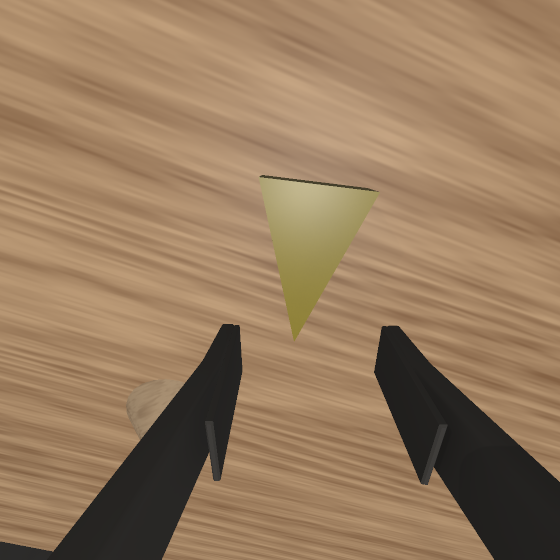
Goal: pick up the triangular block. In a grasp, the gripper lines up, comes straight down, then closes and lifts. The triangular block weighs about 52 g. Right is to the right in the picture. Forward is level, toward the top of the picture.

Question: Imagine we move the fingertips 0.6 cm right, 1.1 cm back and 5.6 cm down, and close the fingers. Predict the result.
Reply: It's held firmly, and lifts cleanly.
